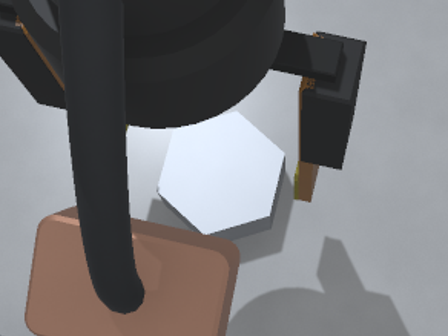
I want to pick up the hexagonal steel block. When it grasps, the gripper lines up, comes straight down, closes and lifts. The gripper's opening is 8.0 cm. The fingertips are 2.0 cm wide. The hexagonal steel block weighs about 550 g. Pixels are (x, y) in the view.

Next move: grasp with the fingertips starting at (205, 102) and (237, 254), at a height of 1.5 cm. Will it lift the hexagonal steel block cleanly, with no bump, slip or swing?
Yes.
